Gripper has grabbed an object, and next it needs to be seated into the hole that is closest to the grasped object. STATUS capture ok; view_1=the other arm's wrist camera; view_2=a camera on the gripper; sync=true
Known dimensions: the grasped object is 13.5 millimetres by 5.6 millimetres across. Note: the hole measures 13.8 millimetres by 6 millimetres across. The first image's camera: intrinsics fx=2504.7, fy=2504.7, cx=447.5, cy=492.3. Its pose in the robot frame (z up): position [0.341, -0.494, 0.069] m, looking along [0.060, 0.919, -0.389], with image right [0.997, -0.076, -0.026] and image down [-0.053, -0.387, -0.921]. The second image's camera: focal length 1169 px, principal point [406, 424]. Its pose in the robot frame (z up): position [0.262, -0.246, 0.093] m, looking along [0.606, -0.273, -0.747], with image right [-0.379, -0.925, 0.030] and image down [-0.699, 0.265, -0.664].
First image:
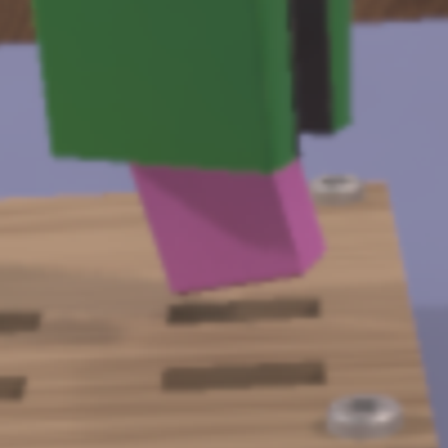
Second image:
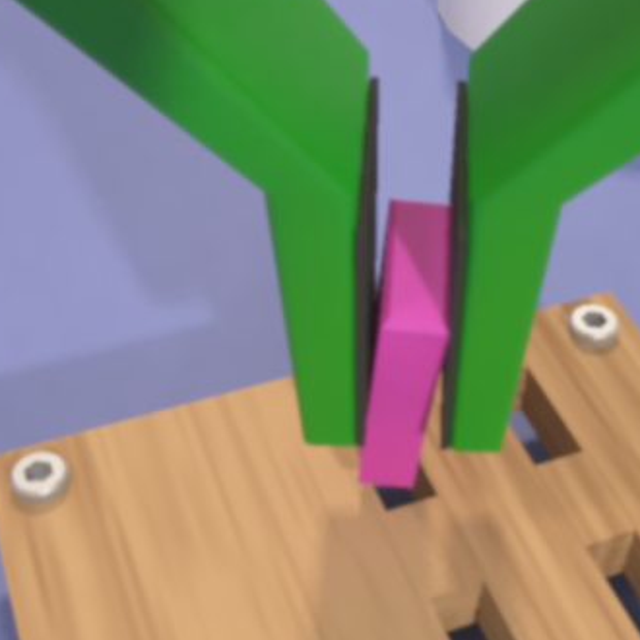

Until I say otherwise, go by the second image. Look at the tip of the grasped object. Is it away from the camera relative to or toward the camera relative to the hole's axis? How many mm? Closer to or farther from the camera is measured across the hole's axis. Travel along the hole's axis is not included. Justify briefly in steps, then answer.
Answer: The second image: leading end at [388, 430], hole at [387, 456]
The first image: leading end at [250, 277], hole at [243, 310]
Let g be the gap along the axis, d the offset away from the second image's camera, and s the offset to the right in the second image
s ≈ 0.0 mm
In the second image it looks 2.8 mm out along the axis: 0.64 g + 0.77 d = 2.8
In the first image it looks 3.0 mm out along the axis: 0.95 g - 0.13 d - 0.29 s = 3.0
Solving: g = 3.3 mm, d = 0.9 mm
Answer: away, 0.9 mm
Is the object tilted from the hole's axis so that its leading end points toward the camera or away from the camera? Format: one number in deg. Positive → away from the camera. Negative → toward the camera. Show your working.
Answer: If it were straight, the object would be seen about 41° from end-on
It's seen about 28° from end-on
Its top leans 41 - 28 = 13° toward the camera, so its leading end points away from the camera
Answer: +13
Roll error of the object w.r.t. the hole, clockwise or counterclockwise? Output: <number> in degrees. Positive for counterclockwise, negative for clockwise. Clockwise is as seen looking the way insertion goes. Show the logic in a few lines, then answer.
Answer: Across its leading end, its midline runs from [367, 428] to [408, 432]
Matched to the hole, that would run from [368, 436] to [407, 424]
So it's rolled about 24° clockwise
Answer: -24
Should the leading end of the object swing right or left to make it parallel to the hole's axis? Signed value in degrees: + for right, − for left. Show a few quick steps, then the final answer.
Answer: Leading end at [388, 430]
30 mm back along its center line: [418, 263]
If it were straight, that would be at [394, 204]
The difference has a component of 25.4 px right
At about 11.65 px/mm, that's 25.4 / 11.65 = 2.2 mm
Its top leans asin(2.2 / 30) = 4° that way, so its leading end points left
Answer: +4
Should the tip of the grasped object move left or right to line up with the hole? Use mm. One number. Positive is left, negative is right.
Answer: 0.0
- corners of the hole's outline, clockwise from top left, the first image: [168, 304], [319, 296], [321, 317], [166, 325]
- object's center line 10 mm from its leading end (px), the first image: [217, 173]
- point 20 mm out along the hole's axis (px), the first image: [230, 93]
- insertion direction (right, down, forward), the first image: [0.03, 0.92, 0.39]
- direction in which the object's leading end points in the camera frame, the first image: [0.26, 0.89, 0.37]
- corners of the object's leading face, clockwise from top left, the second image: [370, 379], [411, 383], [406, 484], [363, 480]
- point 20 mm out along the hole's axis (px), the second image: [391, 321]
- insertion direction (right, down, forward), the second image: [-0.03, 0.66, 0.75]
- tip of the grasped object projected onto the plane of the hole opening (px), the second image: [387, 450]
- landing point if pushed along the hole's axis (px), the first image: [252, 311]
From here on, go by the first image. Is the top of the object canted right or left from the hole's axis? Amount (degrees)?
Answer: left, 14°
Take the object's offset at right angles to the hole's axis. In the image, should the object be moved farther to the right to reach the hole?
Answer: No
